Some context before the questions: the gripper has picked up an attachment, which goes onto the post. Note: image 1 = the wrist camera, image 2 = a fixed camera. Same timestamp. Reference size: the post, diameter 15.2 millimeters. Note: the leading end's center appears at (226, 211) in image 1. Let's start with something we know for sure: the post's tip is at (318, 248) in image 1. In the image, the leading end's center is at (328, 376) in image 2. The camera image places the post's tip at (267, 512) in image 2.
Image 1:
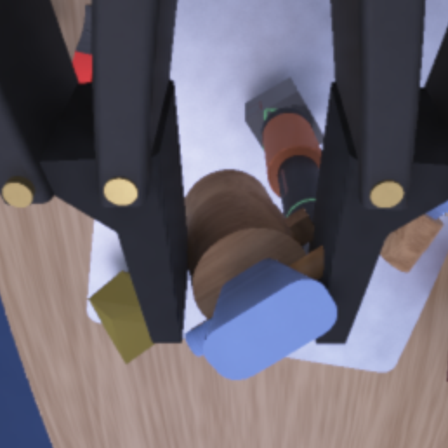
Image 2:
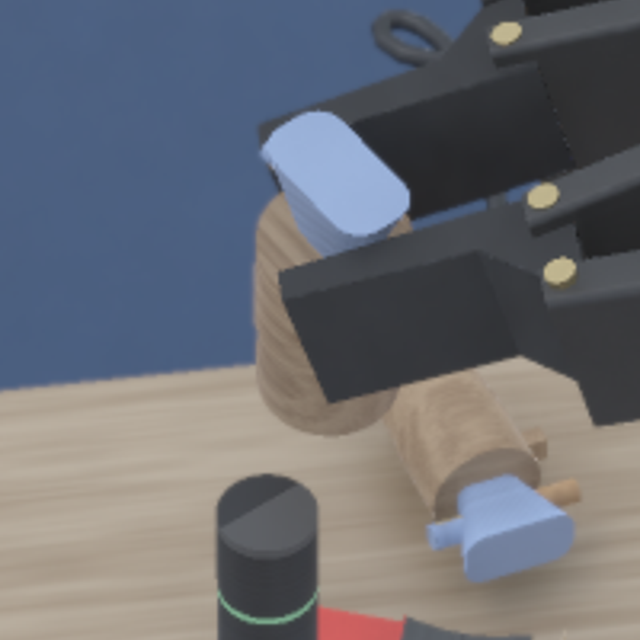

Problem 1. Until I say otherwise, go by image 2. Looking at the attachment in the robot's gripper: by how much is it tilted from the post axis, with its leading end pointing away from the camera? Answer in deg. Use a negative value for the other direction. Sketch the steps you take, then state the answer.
Leading end at (328, 376)
50 mm back along its center line: (338, 172)
If it were straight, that would be at (330, 129)
The difference has a component of 39.6 px closer to the camera
At about 4.67 px/mm, that's 39.6 / 4.67 = 8.5 mm
Its tail end leans asin(8.5 / 50) = 10° that way, so its leading end points farther from the camera
Answer: 10
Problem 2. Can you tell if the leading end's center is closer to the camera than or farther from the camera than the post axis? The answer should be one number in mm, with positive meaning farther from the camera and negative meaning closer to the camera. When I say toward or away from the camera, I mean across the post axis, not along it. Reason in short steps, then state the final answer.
Image 2: leading end at (328, 376), post at (267, 512)
Image 1: leading end at (226, 211), post at (318, 248)
Let g be the gap along the axis, d the offset away from image 2's camera, and s the offset to the right in image 2
s ≈ 9.1 mm
In image 2 it looks 20.1 mm out along the axis: 0.68 g + 0.73 d - 0.01 s = 20.1
In image 1 it looks -19.3 mm across the axis (right is positive): -0.92 d + 0.4 s = -19.3
Solving: g = 2.9 mm, d = 24.9 mm
Answer: 24.9
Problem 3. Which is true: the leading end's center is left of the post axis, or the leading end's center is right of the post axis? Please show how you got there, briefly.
Leading end at (328, 376), post at (267, 512)
Gap along the axis ≈ 2.9 mm
Pushed straight on, it lands at (328, 390)
Its miss has a component of 60.7 px right
Scale that way ≈ 6.67 px/mm
Offset = 60.7 / 6.67 = 9.1 mm
Answer: right
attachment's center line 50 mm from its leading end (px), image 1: (270, 332)
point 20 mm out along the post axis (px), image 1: (328, 289)
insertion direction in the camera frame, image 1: [0.00, -0.53, 0.85]
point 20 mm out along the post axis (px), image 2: (266, 415)
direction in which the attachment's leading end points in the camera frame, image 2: [-0.03, 0.71, 0.71]
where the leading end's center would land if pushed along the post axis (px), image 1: (227, 206)
